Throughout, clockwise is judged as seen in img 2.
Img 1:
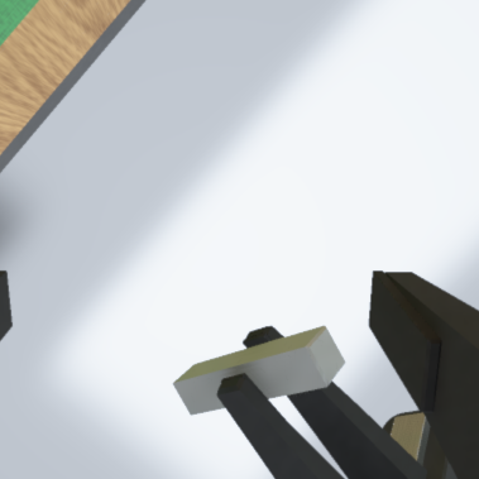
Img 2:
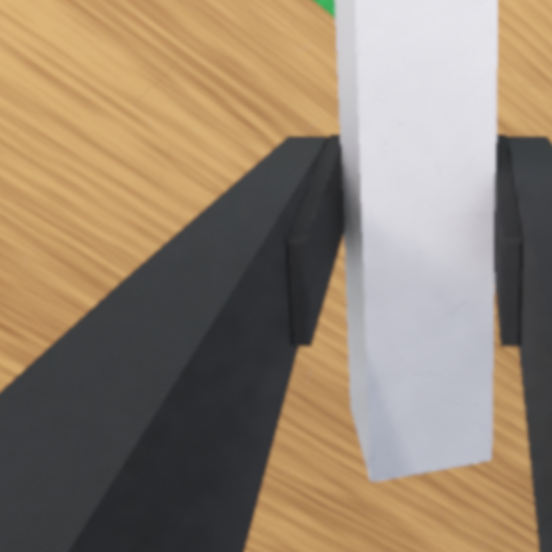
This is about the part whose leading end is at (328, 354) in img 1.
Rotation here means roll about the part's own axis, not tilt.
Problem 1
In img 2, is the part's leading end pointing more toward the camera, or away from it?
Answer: away
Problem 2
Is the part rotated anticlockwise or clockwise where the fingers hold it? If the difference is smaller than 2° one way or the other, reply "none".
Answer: anticlockwise
